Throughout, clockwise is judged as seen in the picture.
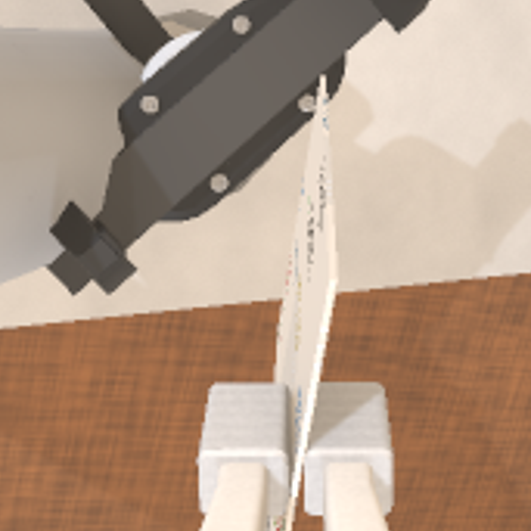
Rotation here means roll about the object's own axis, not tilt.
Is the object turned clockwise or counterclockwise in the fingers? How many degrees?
9 deg clockwise

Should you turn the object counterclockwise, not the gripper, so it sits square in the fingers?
Yes
